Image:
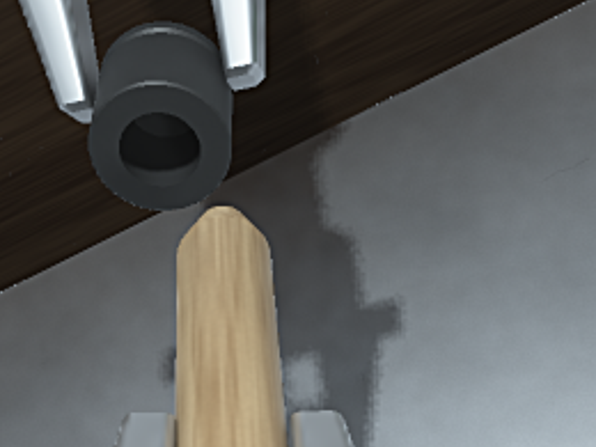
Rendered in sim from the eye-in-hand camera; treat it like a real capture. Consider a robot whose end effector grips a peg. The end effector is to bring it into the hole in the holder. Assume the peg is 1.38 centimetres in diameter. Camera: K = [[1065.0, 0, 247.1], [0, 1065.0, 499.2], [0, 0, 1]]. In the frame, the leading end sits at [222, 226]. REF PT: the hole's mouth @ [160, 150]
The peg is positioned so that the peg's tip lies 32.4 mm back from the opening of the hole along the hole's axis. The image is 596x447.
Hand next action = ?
Move the peg 10.9 mm left and 7.5 mm to the far side. Then slide it straight in.
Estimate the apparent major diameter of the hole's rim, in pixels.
82
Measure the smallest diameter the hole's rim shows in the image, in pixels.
73
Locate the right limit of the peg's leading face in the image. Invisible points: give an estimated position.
[246, 228]
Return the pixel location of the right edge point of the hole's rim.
[200, 153]
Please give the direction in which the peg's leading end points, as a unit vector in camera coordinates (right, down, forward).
[-0.04, -0.74, 0.67]
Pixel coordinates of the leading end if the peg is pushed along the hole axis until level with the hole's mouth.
[224, 116]
